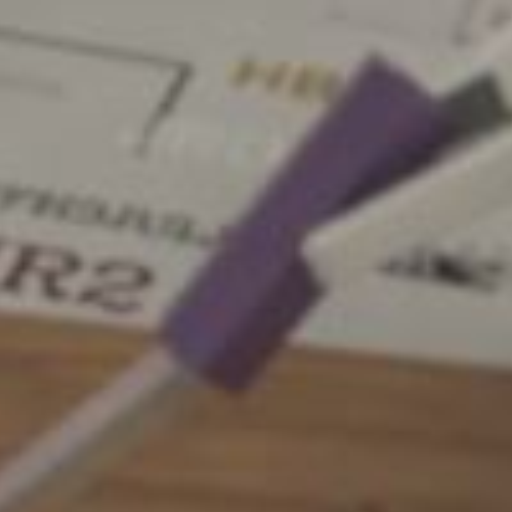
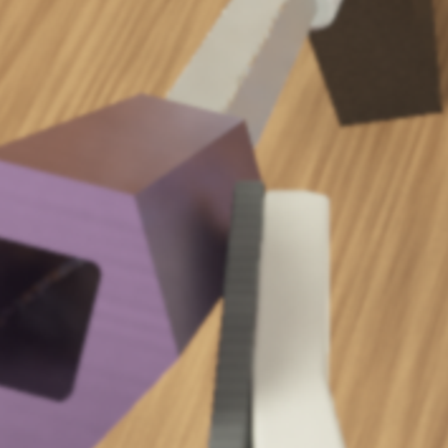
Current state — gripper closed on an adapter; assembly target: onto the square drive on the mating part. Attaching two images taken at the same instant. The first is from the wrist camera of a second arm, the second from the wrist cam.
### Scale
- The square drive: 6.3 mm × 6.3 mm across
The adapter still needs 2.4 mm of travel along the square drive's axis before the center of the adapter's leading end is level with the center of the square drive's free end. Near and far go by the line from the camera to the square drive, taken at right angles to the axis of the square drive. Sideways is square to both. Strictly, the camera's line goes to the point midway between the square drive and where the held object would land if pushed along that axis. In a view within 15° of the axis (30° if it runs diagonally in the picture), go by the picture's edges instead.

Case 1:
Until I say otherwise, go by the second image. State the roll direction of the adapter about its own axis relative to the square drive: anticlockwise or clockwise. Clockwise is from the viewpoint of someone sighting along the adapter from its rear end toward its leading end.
Clockwise
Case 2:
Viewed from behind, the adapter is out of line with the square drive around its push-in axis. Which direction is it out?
Clockwise
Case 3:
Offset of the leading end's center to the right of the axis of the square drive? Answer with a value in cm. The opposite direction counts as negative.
0.0
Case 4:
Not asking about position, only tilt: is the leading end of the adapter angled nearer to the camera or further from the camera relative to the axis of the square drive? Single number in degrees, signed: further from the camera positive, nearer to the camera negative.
12
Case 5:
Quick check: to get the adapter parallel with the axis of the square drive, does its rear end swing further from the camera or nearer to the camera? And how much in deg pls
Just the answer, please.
Further, 12°
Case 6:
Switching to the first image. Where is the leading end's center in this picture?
(197, 358)
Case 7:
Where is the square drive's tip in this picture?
(182, 369)
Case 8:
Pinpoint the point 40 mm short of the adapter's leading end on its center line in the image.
(393, 117)
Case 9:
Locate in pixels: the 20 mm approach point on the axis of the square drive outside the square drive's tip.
(303, 275)
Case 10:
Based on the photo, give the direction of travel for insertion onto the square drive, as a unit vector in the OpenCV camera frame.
[-0.79, 0.58, 0.21]
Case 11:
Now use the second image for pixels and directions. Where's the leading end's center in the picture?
(171, 196)
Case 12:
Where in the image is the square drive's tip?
(177, 183)
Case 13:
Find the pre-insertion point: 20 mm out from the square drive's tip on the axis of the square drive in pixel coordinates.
(116, 292)
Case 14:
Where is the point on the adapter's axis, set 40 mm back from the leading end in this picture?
(41, 298)
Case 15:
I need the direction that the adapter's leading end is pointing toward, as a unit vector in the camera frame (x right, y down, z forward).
[0.06, 0.05, 1.00]
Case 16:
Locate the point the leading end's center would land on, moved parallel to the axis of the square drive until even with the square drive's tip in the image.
(177, 185)
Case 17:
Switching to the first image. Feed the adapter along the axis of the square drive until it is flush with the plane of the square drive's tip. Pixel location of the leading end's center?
(183, 369)
